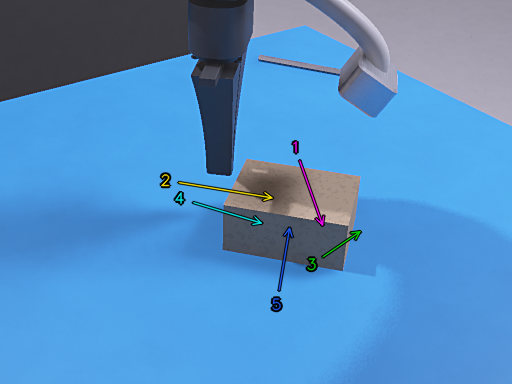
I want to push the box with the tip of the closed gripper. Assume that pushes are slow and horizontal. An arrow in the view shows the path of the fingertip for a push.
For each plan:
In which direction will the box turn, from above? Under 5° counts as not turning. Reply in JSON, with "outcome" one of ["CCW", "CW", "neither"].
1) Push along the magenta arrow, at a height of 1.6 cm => {"outcome": "CW"}
